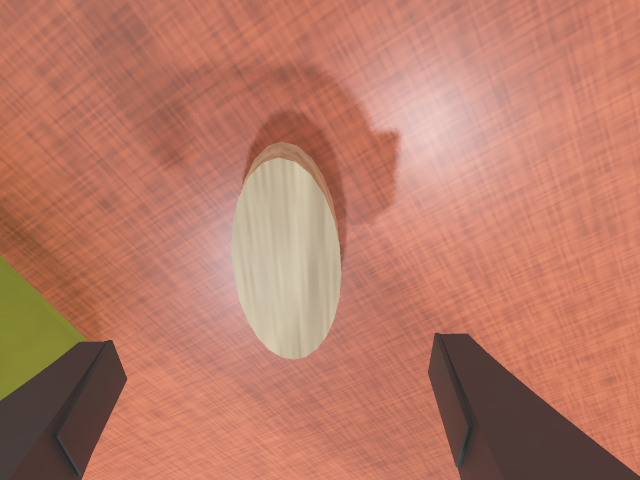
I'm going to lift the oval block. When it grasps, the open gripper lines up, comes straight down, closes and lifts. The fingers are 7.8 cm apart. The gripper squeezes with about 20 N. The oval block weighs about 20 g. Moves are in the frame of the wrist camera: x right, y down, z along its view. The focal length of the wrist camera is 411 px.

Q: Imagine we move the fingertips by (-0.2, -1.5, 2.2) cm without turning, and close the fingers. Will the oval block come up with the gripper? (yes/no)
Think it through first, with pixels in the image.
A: Open fingertips: (148, 290) and (403, 284)
Their height above the table: 2.7 cm
Way in: clear.
Between the pads: nothing. They close 1.3 cm short of it.
Answer: no

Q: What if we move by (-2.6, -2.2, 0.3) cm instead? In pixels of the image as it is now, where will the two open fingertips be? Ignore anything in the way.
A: (28, 270) and (329, 264)

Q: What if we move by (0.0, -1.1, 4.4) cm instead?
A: (180, 294) and (397, 289)
